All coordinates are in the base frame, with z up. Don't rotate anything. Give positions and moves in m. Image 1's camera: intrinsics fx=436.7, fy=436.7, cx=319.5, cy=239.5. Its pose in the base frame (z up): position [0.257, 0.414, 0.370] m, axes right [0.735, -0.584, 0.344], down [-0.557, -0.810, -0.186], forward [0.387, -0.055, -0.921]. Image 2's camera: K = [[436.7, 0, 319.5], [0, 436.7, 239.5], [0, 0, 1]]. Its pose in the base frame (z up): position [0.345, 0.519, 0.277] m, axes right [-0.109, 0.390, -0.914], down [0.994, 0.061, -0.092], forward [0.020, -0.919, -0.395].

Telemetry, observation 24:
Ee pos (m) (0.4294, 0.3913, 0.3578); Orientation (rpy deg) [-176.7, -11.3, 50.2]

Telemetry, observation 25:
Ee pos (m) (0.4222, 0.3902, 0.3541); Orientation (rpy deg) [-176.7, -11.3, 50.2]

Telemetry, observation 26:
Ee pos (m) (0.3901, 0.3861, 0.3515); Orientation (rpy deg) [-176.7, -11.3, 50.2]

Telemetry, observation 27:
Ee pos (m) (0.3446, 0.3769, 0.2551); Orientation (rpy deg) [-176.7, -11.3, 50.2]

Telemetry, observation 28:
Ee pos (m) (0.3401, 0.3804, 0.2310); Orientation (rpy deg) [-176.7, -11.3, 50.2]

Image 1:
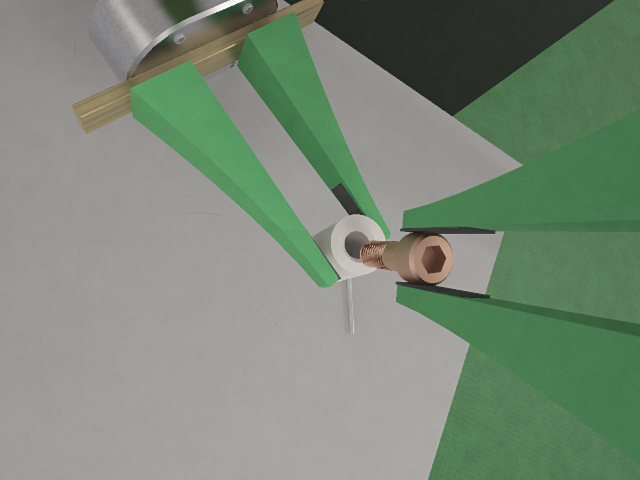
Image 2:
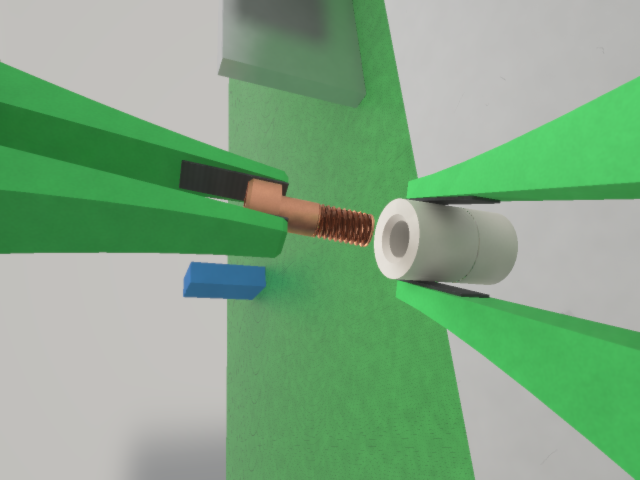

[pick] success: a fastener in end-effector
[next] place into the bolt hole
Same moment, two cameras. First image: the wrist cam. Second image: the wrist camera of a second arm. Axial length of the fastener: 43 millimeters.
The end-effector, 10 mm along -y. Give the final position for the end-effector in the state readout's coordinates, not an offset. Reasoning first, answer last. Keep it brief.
Now at (0.3401, 0.3804, 0.2310)
Move by (0.0000, -0.0100, 0.0000)
x: 0.3401 + 0.0000 = 0.3401
y: 0.3804 - 0.0100 = 0.3704
z: 0.2310 + 0.0000 = 0.2310
Final answer: (0.3401, 0.3704, 0.2310)

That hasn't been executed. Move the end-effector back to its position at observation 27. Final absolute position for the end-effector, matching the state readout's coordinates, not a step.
(0.3446, 0.3769, 0.2551)
